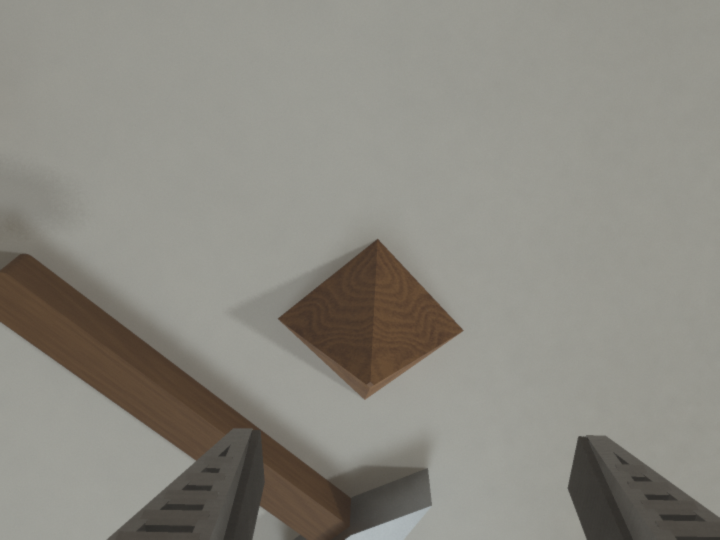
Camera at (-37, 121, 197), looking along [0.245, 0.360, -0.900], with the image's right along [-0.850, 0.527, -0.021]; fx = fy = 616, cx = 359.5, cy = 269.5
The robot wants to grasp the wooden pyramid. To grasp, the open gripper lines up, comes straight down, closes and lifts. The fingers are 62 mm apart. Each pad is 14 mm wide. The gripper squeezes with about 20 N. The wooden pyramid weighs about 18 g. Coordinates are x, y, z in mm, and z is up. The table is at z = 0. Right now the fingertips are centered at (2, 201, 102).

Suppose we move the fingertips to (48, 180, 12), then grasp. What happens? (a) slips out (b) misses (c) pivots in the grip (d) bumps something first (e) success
d

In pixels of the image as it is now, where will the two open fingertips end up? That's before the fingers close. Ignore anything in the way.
(158, 282) and (342, 285)

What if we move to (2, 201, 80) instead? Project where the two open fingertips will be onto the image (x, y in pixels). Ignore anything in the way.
(278, 389) and (544, 394)

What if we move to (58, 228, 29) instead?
(213, 424) and (392, 427)

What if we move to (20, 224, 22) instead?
(297, 356) and (481, 359)

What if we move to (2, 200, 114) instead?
(250, 499) and (589, 507)

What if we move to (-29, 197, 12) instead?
(380, 210) and (576, 213)

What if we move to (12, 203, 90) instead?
(241, 444) and (517, 449)

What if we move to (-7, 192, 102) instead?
(276, 408) and (599, 414)
